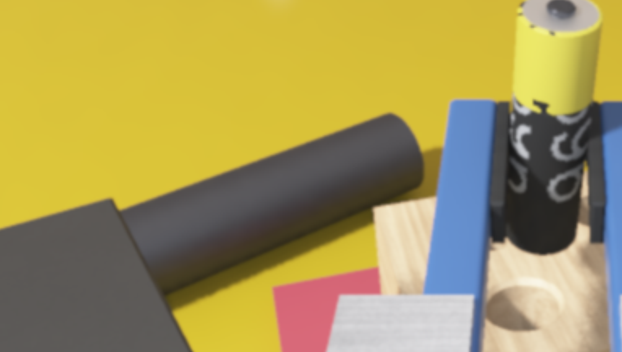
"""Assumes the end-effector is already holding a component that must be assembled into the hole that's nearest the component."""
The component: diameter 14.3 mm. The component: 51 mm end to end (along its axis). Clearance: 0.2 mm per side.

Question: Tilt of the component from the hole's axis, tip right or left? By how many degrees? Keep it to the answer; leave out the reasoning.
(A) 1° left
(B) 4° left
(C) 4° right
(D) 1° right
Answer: B
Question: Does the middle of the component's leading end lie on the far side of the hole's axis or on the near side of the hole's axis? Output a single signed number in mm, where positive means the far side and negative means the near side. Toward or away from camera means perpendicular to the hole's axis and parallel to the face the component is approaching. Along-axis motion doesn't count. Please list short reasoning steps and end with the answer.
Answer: Tip at (540, 231), hole at (522, 303)
Gap along the axis ≈ 15.0 mm
Pushed straight in, it lands at (540, 291)
Its miss has a component of 11.7 px to the far side
Scale that way ≈ 3.16 px/mm
Offset = 11.7 / 3.16 = 3.7 mm
So: 3.7
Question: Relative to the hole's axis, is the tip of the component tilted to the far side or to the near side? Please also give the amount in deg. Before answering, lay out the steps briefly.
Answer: If it were straight, the component would be seen about 55° from end-on
It's seen about 47° from end-on
Its back end leans 55 - 47 = 8° to the near side, so its tip points to the far side
So: Far side, 8°
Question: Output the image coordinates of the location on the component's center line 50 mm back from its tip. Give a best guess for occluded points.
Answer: (560, 11)
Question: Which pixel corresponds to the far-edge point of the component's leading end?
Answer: (540, 206)
